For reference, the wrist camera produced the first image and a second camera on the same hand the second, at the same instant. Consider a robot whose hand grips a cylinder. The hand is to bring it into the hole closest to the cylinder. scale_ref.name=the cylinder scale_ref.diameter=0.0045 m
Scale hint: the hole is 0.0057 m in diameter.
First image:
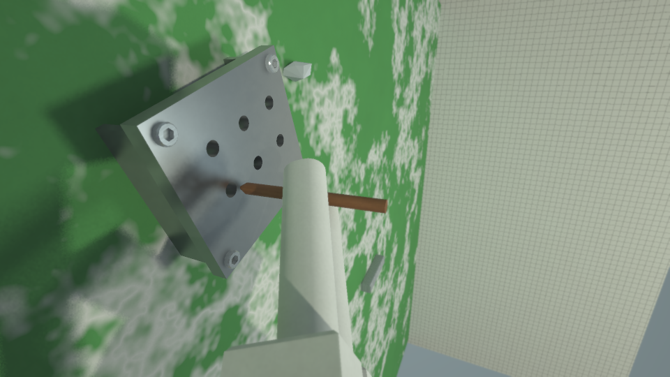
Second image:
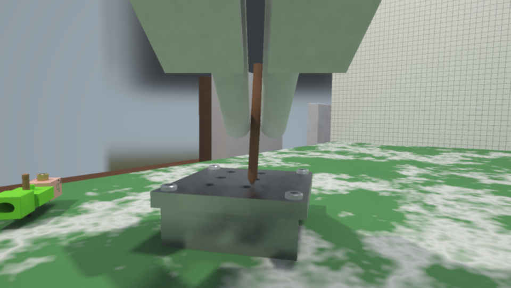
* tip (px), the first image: (241, 187)
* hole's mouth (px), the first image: (231, 189)
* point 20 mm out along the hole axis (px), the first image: (277, 197)
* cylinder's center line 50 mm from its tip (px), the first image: (370, 204)
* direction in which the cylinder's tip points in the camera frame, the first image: [-0.94, -0.11, 0.32]
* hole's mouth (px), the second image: (245, 186)
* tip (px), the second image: (252, 184)
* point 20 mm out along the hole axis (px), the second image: (246, 142)
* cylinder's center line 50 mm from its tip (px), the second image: (258, 75)
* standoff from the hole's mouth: 0.1 cm
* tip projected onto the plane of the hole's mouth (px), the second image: (252, 185)
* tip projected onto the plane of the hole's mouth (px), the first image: (239, 187)
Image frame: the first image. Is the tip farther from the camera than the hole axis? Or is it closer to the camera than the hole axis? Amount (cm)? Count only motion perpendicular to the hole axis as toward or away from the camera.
farther, 0.4 cm
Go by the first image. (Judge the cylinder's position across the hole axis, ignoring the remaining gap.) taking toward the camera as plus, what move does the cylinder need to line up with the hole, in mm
+4 mm
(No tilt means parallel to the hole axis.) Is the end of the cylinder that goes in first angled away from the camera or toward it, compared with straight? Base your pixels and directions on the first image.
toward
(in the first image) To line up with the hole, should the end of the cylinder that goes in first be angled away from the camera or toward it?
away
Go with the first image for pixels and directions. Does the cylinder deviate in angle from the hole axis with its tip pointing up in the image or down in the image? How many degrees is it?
down, 2 deg
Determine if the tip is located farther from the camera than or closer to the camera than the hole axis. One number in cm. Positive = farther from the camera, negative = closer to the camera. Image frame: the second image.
0.4
